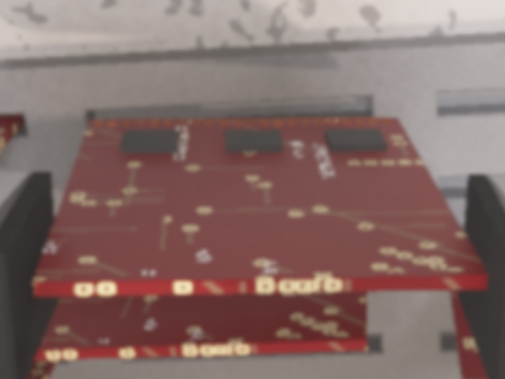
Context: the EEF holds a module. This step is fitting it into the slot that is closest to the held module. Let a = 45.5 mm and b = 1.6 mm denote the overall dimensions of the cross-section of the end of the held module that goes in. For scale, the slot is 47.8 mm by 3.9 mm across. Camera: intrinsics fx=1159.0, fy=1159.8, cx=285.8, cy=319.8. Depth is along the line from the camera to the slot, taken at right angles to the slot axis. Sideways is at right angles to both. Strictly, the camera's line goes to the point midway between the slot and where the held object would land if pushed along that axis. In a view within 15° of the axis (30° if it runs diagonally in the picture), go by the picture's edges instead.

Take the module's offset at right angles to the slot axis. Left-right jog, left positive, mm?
2.9 mm
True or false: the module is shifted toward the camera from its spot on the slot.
True
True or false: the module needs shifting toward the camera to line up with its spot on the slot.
False
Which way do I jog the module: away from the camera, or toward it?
away
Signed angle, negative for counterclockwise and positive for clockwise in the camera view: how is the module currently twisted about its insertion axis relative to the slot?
5°
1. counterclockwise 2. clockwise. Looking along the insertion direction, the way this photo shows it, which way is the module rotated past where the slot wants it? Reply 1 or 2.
2
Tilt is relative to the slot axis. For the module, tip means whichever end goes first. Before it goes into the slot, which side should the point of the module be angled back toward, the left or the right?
It should be angled back toward the right.
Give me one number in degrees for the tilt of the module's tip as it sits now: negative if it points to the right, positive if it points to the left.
+6°
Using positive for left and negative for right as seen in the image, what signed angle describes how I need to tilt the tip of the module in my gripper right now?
-6°
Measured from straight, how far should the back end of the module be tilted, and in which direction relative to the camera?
4°, away from the camera
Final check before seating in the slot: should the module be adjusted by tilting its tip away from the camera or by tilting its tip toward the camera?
It should be adjusted by tilting its tip 4° toward the camera.
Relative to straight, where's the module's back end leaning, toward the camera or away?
It's leaning toward the camera.
